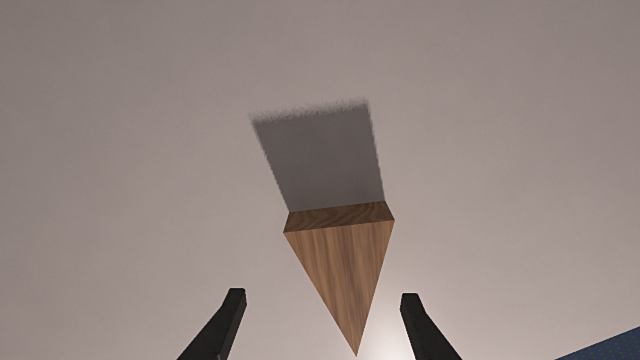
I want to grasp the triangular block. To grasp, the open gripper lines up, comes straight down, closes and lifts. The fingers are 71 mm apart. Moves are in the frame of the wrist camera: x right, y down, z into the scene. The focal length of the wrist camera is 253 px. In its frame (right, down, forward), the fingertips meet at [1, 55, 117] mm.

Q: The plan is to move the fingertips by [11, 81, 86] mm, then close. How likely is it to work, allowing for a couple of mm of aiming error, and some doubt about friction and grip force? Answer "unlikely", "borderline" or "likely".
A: unlikely
